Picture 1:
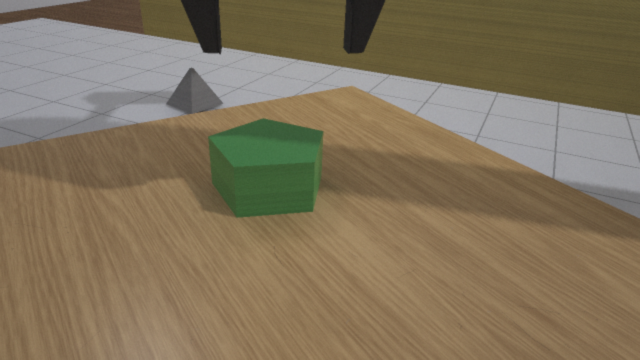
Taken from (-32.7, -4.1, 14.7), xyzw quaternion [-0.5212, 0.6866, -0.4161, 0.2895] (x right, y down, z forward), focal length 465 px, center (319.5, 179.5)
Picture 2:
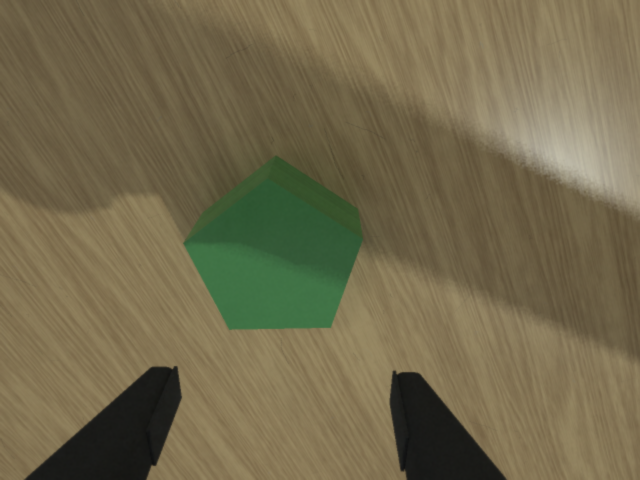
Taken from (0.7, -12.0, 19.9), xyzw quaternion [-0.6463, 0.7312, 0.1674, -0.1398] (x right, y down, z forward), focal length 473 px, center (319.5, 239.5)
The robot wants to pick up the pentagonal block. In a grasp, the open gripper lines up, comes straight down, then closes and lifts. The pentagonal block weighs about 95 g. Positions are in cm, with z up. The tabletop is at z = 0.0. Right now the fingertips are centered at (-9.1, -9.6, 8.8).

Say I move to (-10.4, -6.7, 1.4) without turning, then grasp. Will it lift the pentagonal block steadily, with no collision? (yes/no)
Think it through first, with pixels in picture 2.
Open fingertips: (169, 297) and (309, 301)
Their height above the table: 1.4 cm
Way in: a finger hits the pentagonal block at (310, 310).
Answer: no
